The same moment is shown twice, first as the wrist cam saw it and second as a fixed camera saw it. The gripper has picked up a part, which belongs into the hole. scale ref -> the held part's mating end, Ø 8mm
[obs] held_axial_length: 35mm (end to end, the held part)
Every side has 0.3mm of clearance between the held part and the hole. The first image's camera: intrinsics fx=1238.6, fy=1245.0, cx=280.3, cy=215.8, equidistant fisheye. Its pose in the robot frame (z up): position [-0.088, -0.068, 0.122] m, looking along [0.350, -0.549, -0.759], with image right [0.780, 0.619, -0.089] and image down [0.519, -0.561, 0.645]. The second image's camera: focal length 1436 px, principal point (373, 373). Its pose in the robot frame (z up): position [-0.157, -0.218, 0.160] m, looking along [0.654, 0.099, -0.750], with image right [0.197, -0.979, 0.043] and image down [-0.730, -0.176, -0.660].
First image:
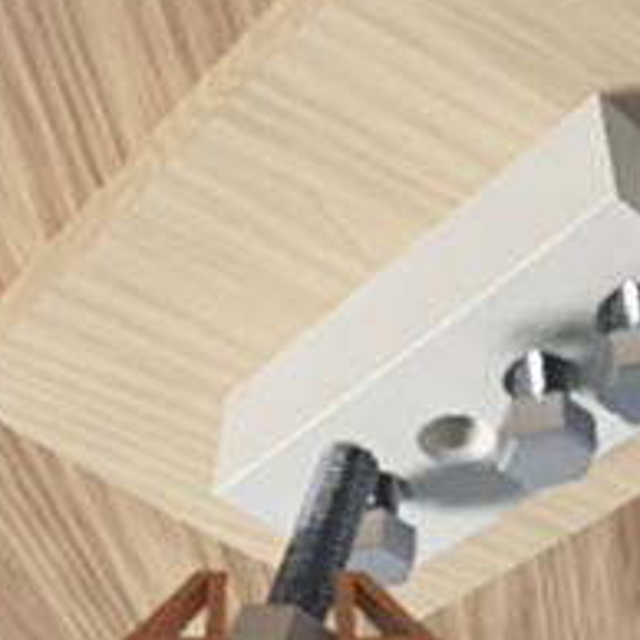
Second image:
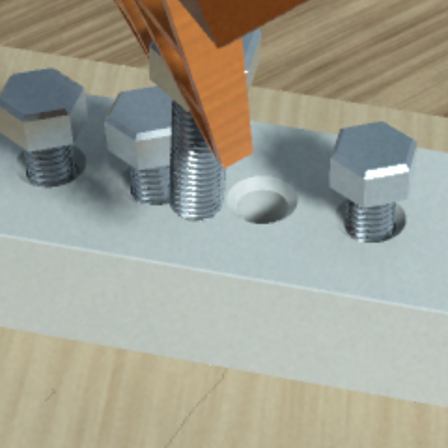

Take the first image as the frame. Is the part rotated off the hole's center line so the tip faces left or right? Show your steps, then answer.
Tip at (352, 459)
20 mm back along its center line: (307, 581)
If it were straight, that would be at (343, 586)
The difference has a component of 36.2 px left
At about 8.21 px/mm, that's 36.2 / 8.21 = 4.4 mm
Its back end leans asin(4.4 / 20) = 13° that way, so its tip points right
Final answer: right
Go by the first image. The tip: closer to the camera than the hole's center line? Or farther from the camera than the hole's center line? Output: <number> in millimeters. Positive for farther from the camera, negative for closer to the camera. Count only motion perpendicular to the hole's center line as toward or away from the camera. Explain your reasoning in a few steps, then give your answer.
The first image: tip at (352, 459), hole at (454, 439)
The second image: tip at (196, 201), hole at (262, 199)
Let g be the gap along the axis, d the offset away from the first image's camera, and s the offset to the right in the first image
s ≈ -14.4 mm
In the first image it looks 2.4 mm out along the axis: 0.77 g + 0.64 d + 0.03 s = 2.4
In the second image it looks -9.6 mm across the axis (right is positive): 0.89 d - 0.45 s = -9.6
Solving: g = 18.7 mm, d = -18.1 mm
Final answer: -18.1
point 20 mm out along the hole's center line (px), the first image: (454, 547)
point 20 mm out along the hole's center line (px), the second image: (260, 102)
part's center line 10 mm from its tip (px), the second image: (198, 158)
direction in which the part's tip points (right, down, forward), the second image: [-0.14, 0.49, 0.86]
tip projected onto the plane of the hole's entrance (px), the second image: (202, 291)
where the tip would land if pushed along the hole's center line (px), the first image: (358, 356)
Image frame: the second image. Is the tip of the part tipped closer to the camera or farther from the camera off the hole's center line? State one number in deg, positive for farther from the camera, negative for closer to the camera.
12
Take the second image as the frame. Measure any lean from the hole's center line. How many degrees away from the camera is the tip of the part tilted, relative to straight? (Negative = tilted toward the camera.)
12°
